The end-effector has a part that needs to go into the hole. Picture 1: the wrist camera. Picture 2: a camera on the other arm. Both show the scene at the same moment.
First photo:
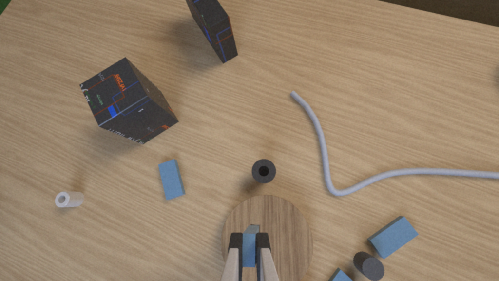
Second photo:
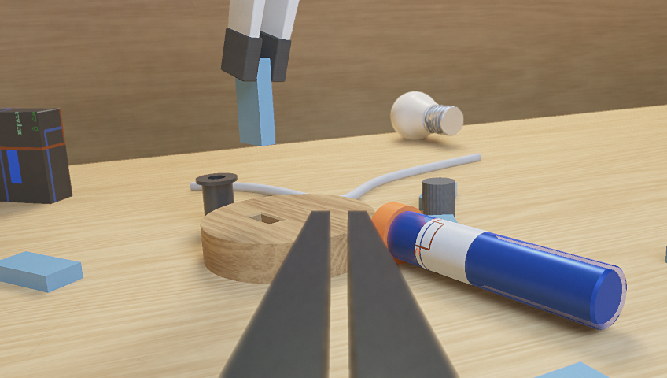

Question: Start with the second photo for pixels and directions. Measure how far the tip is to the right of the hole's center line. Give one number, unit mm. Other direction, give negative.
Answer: -1.0

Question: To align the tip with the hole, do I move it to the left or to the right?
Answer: Right

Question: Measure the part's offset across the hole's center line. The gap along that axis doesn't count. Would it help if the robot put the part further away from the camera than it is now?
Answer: No

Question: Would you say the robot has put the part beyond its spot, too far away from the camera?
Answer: Yes
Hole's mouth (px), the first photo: (255, 235)
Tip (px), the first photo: (253, 238)
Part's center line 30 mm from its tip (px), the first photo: (250, 246)
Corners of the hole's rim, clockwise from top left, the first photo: (250, 224), (259, 224), (259, 247), (250, 246)
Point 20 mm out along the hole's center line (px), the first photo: (253, 240)
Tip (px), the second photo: (257, 143)
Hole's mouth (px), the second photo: (265, 217)
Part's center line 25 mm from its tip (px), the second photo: (253, 89)
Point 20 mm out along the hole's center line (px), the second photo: (262, 176)
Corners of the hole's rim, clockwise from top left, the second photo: (246, 216), (260, 212), (283, 219), (269, 223)
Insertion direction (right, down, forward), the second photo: [0.04, 0.97, 0.23]
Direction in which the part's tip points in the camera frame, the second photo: [0.04, 0.97, 0.23]
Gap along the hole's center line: 35.1 mm
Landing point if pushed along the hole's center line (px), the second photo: (262, 215)
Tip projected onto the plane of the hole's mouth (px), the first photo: (256, 231)

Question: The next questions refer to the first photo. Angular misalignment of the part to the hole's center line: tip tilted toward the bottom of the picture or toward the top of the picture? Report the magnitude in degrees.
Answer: 0°
